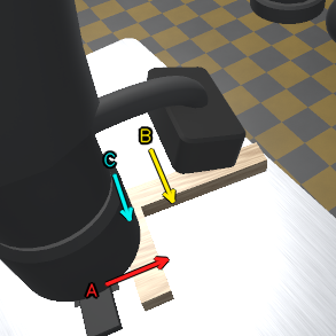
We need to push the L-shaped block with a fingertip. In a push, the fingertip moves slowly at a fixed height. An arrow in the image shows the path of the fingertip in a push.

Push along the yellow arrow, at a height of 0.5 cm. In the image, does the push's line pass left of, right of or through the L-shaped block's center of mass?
Through it

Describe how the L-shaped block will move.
It slides along with almost no turn.
